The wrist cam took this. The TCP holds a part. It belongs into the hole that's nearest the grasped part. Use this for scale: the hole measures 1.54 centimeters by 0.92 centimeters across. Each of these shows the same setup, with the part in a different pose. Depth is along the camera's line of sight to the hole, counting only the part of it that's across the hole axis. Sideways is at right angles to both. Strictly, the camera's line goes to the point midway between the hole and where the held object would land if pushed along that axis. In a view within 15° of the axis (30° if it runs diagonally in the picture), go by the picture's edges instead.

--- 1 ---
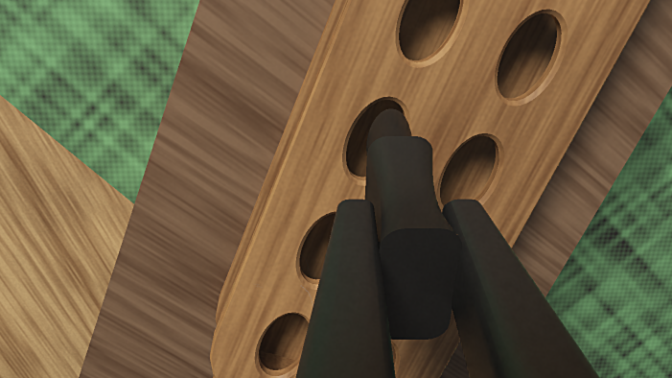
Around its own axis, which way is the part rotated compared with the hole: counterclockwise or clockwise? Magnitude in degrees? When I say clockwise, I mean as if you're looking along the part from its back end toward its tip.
22° counterclockwise

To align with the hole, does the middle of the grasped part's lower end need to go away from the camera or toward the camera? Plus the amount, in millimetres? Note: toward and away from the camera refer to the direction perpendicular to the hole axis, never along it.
0.7 mm away
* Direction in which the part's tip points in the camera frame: [0.00, -0.54, 0.84]

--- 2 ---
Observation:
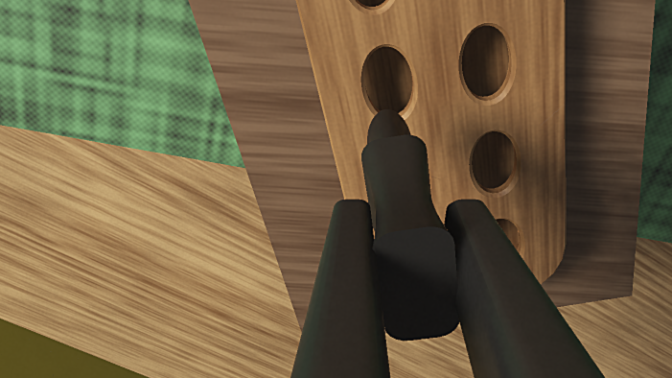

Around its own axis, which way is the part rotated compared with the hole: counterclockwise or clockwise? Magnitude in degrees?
2° clockwise

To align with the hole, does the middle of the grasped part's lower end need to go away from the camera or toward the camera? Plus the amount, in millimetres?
0.7 mm toward
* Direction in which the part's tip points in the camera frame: [0.00, -0.54, 0.84]

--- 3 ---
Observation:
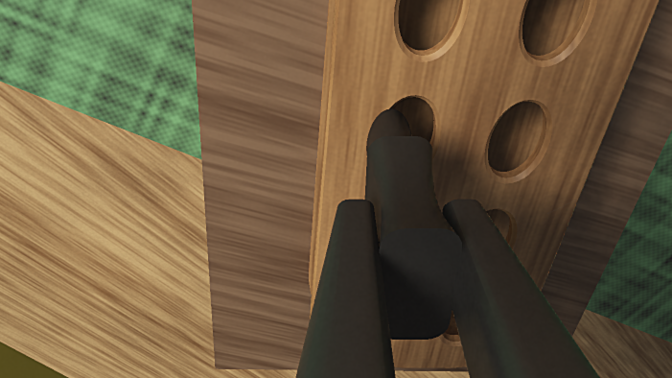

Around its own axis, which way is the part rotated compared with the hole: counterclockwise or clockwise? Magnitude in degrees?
3° counterclockwise
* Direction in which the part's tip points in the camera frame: [0.00, -0.54, 0.84]

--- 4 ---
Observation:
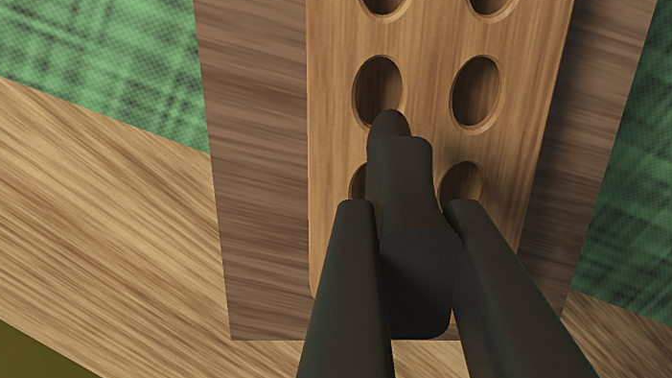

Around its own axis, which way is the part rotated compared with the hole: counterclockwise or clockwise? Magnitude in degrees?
0°

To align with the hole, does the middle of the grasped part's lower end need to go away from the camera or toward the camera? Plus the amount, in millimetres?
0.0 mm
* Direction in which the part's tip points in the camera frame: [0.00, -0.54, 0.84]
